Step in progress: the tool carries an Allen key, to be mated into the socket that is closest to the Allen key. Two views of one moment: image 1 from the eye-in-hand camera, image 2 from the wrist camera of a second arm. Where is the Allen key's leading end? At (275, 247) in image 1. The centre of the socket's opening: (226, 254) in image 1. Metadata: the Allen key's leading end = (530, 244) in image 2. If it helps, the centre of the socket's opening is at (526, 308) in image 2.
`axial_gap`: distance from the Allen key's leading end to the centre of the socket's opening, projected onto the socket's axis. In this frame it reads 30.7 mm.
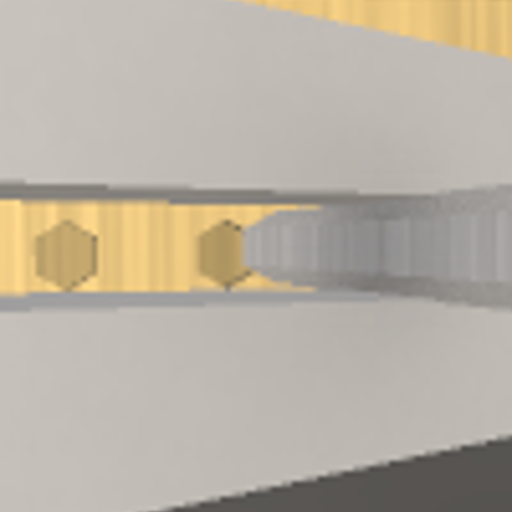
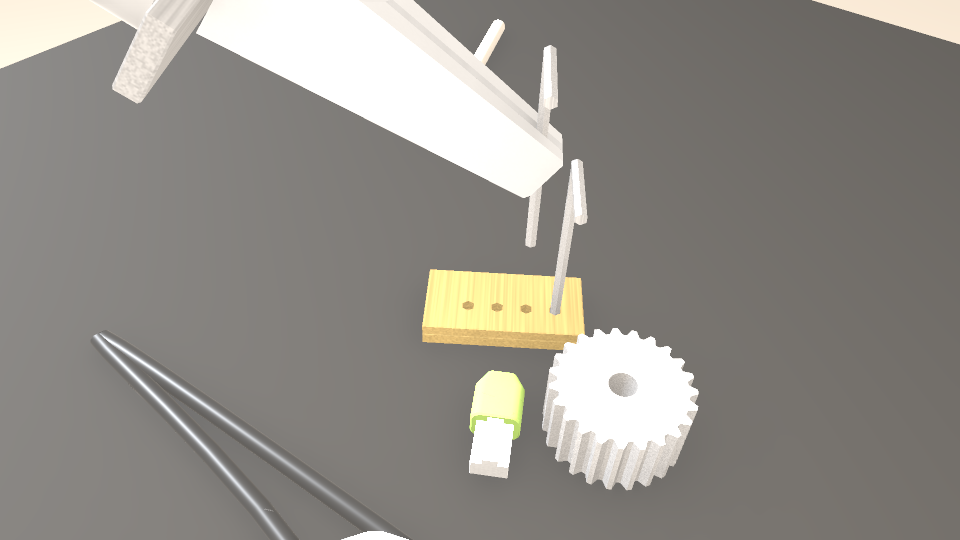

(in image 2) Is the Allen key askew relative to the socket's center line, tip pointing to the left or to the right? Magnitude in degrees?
0°
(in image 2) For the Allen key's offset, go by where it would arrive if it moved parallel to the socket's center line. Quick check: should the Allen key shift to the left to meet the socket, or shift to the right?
It should shift to the right.
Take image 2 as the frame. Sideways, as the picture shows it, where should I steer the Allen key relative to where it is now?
Further right
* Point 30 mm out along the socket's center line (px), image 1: (290, 258)
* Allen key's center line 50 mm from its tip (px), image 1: (475, 247)
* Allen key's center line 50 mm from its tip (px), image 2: (544, 112)
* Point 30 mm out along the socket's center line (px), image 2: (532, 247)
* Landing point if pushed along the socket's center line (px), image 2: (523, 307)
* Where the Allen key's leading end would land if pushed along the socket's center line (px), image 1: (213, 244)
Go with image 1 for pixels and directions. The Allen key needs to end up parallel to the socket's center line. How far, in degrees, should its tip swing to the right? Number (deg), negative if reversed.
0
